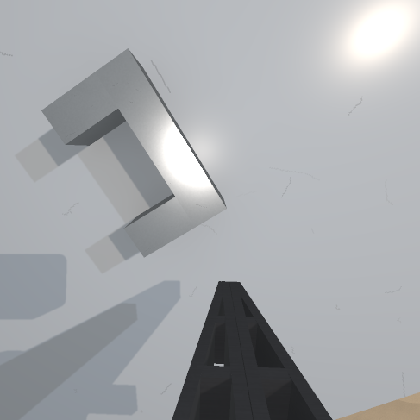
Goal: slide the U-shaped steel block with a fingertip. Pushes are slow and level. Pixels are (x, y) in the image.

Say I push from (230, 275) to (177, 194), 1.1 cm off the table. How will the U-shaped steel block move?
It slides along with almost no turn.
